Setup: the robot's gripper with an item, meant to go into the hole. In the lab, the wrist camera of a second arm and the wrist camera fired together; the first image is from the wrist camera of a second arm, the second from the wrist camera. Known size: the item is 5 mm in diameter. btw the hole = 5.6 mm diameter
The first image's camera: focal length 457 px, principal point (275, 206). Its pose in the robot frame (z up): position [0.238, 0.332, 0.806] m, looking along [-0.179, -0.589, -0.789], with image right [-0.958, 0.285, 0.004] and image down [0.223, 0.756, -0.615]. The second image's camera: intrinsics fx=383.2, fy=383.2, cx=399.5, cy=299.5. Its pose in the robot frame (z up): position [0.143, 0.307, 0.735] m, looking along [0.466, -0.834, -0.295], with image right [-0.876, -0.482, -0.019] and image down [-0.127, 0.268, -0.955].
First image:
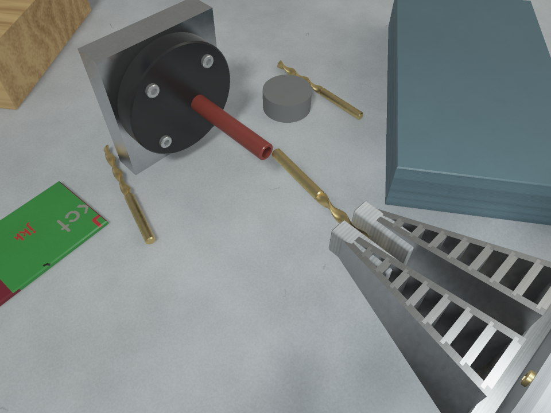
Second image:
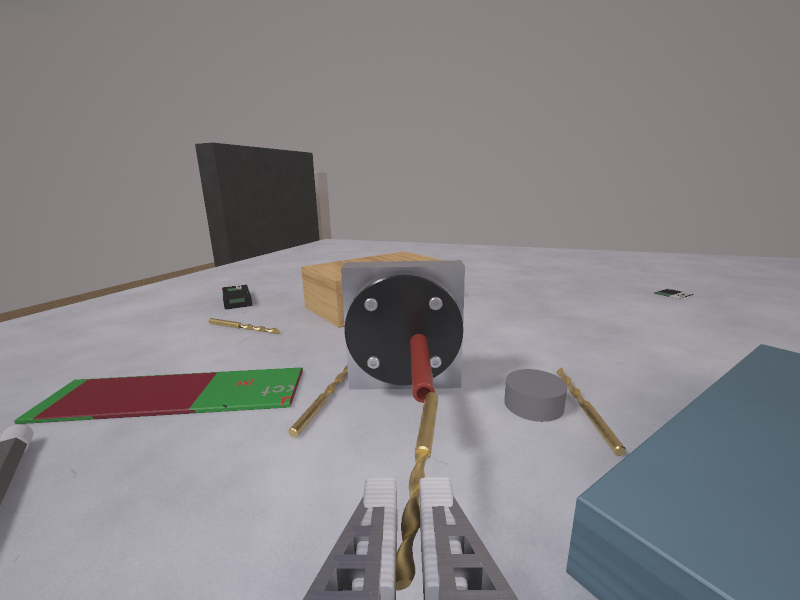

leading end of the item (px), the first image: (275, 152)
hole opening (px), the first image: (266, 152)
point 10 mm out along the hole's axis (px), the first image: (282, 163)
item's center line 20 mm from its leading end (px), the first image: (302, 178)
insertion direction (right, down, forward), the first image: [-0.71, -0.56, 0.43]
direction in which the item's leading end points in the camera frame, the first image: [-0.59, -0.64, 0.50]
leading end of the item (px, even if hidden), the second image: (431, 397)
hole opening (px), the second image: (423, 393)
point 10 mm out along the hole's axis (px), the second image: (425, 408)
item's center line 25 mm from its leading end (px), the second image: (425, 439)
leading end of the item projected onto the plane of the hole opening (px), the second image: (431, 393)
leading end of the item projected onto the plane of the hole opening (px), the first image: (271, 149)

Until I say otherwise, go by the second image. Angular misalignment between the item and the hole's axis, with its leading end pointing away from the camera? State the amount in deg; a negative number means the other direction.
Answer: 1

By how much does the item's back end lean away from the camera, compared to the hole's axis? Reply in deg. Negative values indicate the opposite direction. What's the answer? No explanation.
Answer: -1

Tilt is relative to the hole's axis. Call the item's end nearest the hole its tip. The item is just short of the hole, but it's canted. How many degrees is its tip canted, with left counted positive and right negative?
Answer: -9°

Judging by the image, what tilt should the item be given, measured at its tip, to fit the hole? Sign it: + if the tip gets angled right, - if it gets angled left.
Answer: -9°

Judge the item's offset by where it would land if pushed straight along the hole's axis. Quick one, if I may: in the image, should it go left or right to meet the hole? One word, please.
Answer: left

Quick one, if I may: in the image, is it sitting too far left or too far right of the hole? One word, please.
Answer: right

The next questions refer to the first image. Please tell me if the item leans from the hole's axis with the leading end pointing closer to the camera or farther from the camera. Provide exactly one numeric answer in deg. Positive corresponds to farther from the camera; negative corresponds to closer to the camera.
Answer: 5

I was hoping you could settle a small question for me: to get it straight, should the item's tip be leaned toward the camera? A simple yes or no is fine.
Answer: Yes

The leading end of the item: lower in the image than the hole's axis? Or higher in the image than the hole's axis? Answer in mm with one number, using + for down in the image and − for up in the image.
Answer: -2.4

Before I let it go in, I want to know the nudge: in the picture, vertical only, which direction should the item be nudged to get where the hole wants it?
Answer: Down
